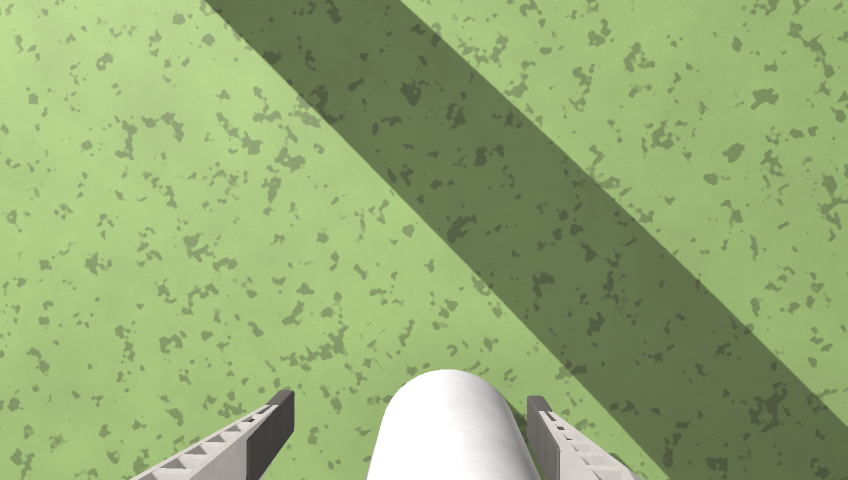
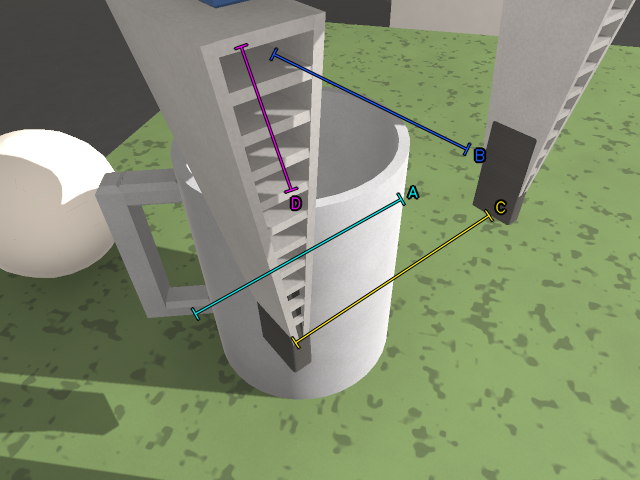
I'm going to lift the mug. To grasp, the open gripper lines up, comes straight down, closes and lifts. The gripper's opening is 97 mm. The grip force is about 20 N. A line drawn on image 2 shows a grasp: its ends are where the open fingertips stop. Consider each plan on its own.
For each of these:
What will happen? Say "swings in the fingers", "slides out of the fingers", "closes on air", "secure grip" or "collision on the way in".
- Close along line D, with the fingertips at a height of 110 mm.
closes on air
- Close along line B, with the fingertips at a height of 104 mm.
closes on air
